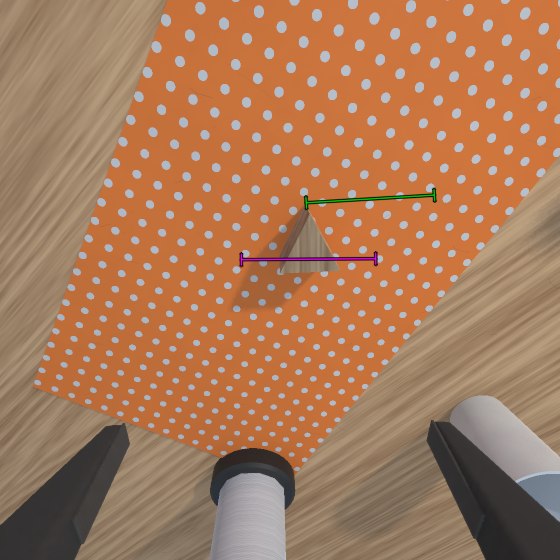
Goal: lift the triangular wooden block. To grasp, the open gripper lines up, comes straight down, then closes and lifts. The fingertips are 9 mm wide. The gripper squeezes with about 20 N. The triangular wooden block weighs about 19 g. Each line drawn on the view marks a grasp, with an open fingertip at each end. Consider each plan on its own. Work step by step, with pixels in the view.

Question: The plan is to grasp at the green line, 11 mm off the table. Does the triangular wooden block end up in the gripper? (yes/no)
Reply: Open fingertips: (306, 202) and (434, 195)
Way in: a finger hits the triangular wooden block at (309, 216).
Answer: no

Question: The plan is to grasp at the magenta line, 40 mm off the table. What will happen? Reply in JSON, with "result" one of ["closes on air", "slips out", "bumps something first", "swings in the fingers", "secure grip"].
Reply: Open fingertips: (241, 259) and (375, 258)
Way in: clear.
Between the pads: nothing. They close 3 mm short of it.
Answer: {"result": "closes on air"}
